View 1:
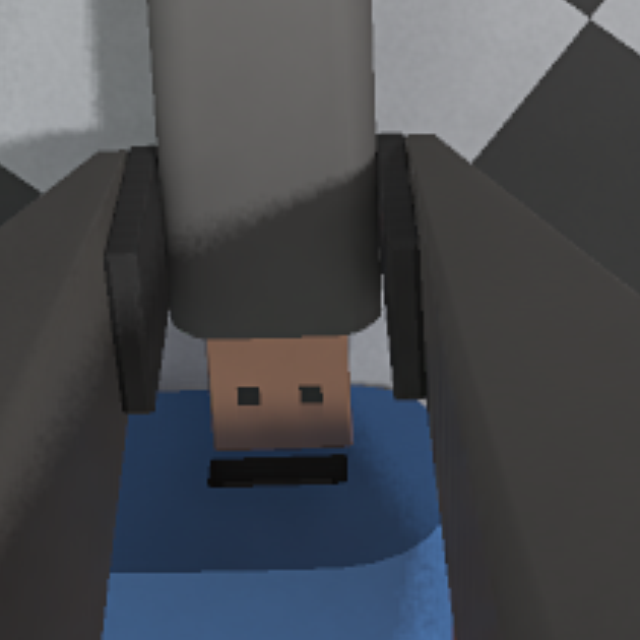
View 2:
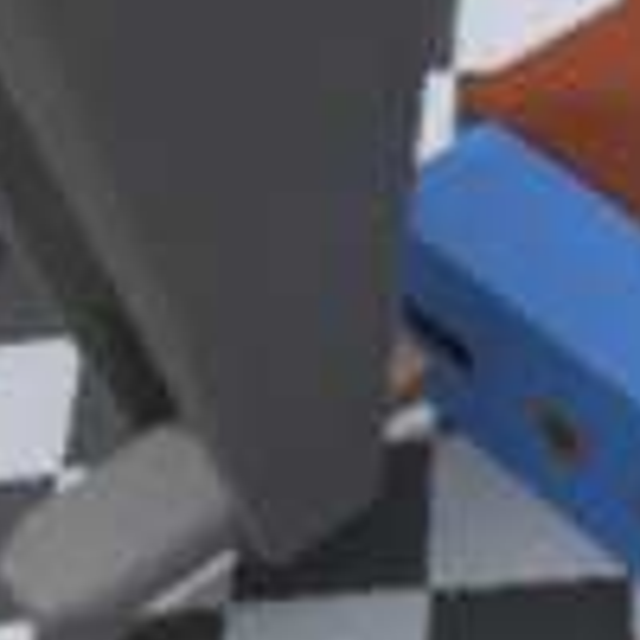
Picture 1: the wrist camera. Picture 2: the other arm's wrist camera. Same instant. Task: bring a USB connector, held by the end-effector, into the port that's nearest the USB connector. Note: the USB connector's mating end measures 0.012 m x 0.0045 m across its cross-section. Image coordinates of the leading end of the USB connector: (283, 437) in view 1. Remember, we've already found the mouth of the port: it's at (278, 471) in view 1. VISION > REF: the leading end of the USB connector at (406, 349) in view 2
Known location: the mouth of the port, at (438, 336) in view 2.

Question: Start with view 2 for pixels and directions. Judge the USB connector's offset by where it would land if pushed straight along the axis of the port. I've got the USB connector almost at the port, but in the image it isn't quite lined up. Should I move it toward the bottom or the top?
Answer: bottom
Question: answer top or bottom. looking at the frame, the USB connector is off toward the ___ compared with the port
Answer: top
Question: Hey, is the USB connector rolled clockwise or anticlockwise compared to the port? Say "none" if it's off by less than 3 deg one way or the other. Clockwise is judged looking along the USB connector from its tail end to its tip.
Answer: none
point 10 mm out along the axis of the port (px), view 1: (269, 376)
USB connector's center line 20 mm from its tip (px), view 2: (254, 448)
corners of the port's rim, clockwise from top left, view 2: (401, 293), (470, 349), (476, 380), (407, 324)
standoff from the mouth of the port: 3.8 mm
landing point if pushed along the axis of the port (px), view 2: (433, 331)
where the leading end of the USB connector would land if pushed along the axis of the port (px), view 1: (286, 472)
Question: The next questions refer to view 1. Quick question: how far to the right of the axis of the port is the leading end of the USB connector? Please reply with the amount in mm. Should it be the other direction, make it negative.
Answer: 0.8
